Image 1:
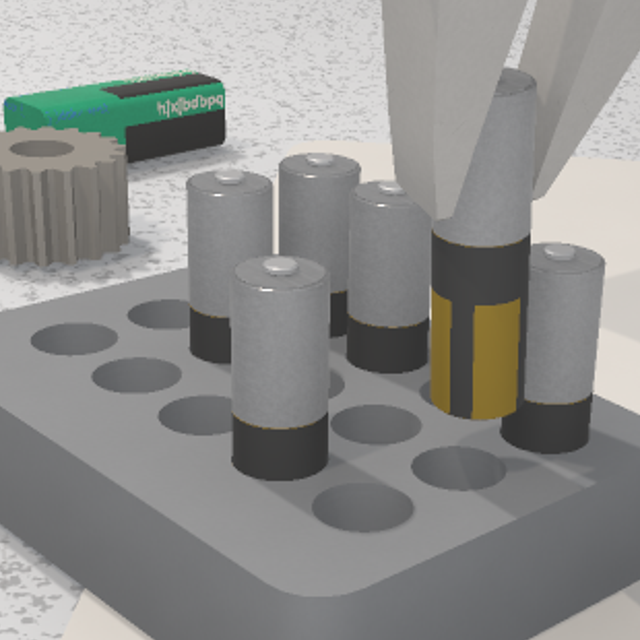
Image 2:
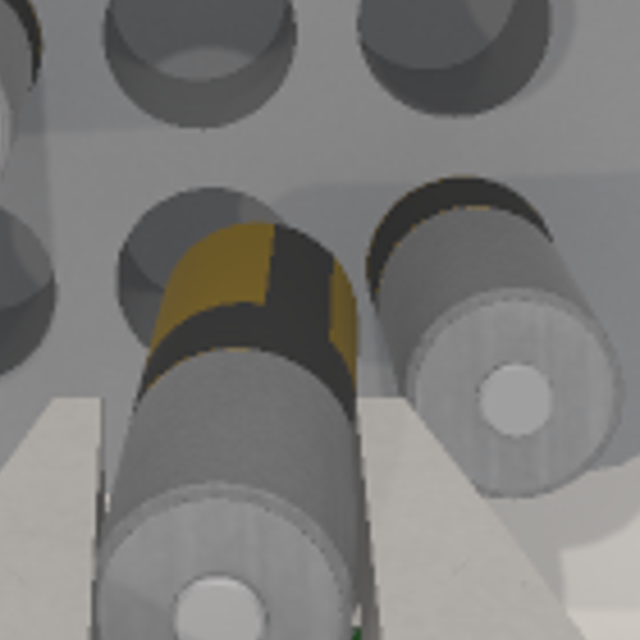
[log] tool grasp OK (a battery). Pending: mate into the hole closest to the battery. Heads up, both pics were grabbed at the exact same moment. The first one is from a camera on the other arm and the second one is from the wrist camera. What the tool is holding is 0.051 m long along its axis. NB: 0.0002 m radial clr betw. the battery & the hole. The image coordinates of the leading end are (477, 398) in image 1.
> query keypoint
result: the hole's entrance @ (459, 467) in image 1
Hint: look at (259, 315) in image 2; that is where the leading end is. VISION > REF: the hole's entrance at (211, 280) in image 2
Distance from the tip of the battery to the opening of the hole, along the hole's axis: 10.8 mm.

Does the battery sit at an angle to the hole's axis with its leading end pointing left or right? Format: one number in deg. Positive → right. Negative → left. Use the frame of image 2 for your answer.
4

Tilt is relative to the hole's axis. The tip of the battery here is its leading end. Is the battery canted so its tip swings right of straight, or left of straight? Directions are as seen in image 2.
Right

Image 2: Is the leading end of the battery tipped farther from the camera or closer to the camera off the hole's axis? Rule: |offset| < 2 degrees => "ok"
ok
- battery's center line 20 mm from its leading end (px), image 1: (480, 279)
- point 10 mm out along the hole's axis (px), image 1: (462, 409)
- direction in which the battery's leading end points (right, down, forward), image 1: [-0.05, 0.87, 0.49]
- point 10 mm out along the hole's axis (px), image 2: (212, 318)
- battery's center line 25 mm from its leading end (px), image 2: (242, 440)
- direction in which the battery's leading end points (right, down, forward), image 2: [0.07, -0.19, 0.98]
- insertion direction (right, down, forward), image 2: [0.00, -0.16, 0.99]
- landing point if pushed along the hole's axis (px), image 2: (255, 275)
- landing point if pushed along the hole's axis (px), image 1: (473, 460)
